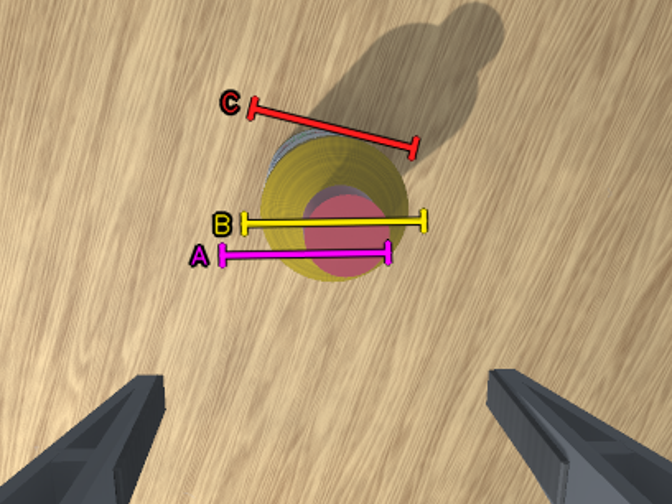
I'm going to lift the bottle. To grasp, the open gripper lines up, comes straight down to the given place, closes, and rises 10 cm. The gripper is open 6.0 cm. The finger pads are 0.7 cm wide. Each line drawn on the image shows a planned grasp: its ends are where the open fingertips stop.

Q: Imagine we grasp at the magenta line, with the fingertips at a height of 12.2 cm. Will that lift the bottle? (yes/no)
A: no
